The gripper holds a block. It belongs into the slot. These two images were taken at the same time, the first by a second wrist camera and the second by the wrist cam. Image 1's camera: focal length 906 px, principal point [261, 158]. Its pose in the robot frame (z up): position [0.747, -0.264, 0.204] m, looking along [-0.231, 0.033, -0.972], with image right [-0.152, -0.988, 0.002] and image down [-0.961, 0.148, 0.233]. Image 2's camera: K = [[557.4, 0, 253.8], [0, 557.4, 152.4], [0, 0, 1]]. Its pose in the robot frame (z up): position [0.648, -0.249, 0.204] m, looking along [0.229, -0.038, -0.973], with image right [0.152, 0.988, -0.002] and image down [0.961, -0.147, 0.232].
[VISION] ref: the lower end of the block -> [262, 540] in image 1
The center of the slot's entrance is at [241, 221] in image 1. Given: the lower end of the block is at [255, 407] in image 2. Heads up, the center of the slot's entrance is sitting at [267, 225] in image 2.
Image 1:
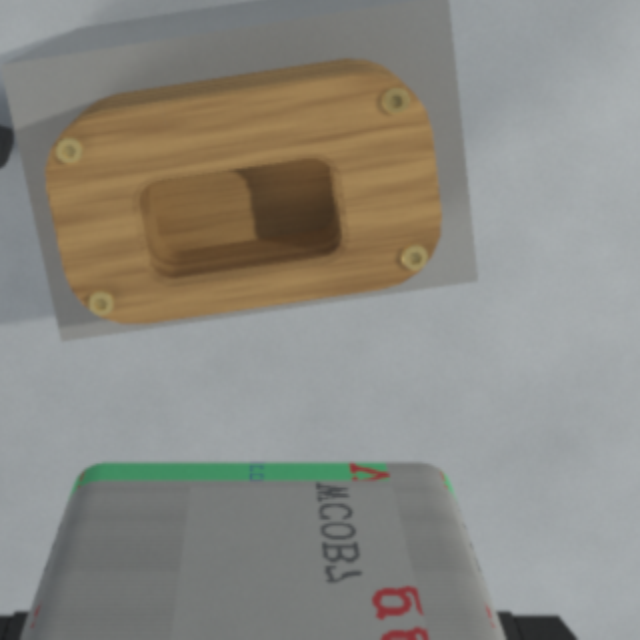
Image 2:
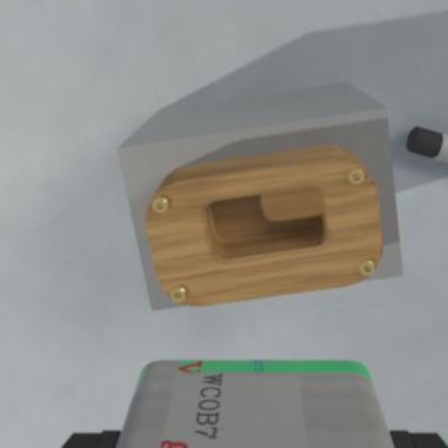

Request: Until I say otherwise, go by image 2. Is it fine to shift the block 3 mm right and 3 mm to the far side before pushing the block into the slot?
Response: No. Turn the block 9° counterclockwise, as seen from its back end. Then make that move, and slide it straight in.
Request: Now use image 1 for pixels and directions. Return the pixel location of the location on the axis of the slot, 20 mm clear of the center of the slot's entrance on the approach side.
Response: [238, 262]
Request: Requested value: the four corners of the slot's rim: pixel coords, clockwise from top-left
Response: [134, 185], [331, 156], [345, 255], [153, 284]
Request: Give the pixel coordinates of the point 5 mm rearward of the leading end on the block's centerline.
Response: [262, 581]
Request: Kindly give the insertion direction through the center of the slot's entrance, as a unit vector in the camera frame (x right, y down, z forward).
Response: [0.00, -0.23, 0.97]
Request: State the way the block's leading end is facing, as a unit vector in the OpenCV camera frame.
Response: [0.00, -0.23, 0.97]
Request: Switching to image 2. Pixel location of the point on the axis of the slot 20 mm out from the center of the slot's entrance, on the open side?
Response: [268, 255]
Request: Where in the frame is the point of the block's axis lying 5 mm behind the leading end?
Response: [255, 433]
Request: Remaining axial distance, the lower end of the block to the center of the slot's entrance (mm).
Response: 78 mm
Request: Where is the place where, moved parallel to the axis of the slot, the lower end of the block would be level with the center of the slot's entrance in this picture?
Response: [255, 213]
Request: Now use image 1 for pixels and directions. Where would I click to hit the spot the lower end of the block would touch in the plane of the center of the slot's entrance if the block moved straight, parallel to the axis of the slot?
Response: [260, 240]
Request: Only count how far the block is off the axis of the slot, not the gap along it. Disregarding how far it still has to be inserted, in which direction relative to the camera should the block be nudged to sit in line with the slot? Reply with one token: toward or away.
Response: toward
